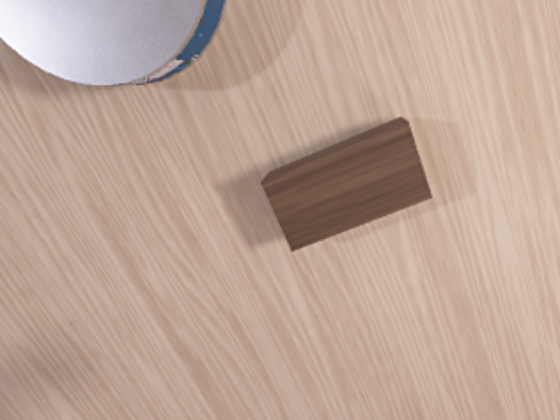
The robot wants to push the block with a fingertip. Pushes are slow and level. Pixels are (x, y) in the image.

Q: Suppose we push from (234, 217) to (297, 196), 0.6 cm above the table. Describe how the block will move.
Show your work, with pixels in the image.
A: In the image, it goes mostly right.
The center of mass is at (346, 184).
The push's line passes through the center of mass.
Pushing right, through the center of mass, slides it with almost no turn.
Answer: It slides along with almost no turn.
